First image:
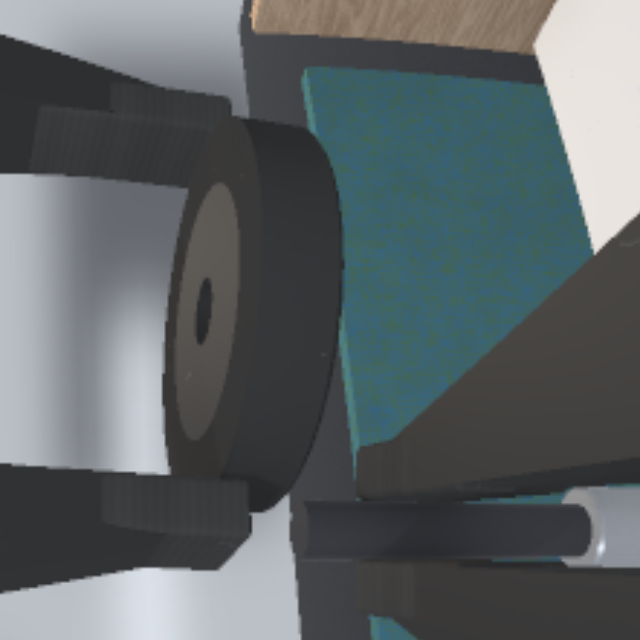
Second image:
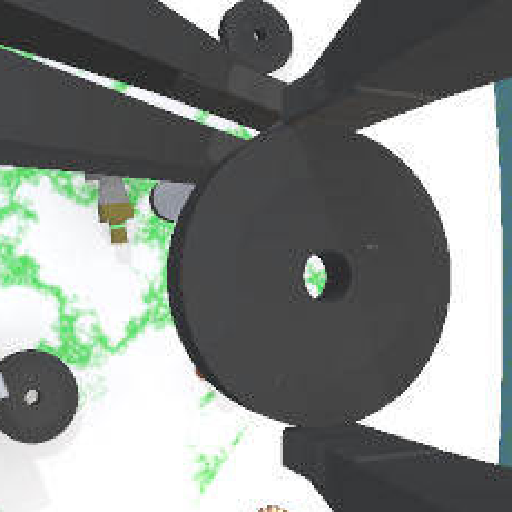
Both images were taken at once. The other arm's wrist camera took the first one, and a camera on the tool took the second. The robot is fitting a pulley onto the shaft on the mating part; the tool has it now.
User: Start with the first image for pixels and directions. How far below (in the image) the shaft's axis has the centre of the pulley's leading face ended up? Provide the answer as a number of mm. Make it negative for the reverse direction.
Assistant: -30
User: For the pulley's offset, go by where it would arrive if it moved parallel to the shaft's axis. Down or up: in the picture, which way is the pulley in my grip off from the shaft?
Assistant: up
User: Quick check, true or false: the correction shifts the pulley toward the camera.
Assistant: True
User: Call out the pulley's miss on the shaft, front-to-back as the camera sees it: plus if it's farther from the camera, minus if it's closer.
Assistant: +10 mm
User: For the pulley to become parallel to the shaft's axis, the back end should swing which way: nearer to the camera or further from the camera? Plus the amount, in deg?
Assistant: 0 degrees
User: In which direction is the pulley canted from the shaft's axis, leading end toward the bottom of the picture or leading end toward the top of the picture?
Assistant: down
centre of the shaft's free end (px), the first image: (299, 529)
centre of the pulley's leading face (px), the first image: (274, 319)
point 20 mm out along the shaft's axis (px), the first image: (157, 529)
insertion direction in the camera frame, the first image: [0.98, 0.01, 0.21]
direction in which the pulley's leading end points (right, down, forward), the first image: [0.98, 0.06, 0.21]
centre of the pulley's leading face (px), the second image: (303, 276)
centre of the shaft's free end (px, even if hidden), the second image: (310, 126)
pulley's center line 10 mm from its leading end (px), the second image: (326, 276)
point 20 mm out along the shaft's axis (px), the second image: (359, 101)
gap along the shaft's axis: 2 mm
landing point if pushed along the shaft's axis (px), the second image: (300, 277)
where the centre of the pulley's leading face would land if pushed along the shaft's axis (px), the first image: (284, 319)
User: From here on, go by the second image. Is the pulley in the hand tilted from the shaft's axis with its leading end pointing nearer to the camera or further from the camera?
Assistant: further
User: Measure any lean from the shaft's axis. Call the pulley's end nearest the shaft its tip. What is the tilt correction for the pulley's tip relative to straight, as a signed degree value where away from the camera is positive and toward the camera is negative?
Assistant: -2°
